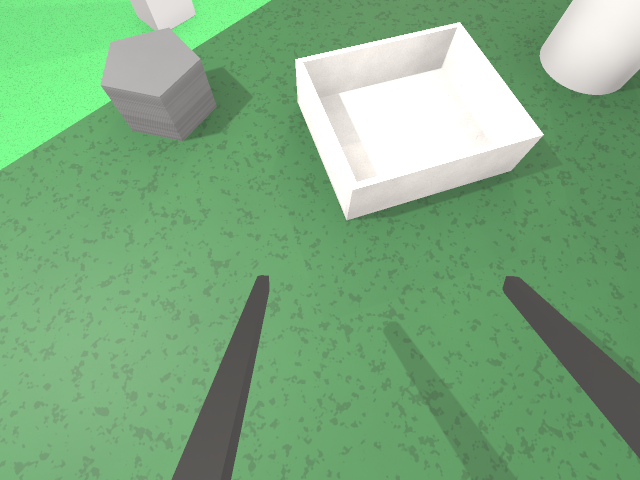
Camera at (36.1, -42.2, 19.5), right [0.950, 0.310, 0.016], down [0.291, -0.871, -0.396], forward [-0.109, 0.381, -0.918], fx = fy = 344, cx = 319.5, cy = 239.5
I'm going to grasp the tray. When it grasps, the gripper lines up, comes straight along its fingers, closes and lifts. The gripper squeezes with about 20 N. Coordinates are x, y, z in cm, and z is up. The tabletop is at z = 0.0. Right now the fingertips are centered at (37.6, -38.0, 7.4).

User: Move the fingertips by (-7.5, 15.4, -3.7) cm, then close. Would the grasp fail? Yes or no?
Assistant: Yes
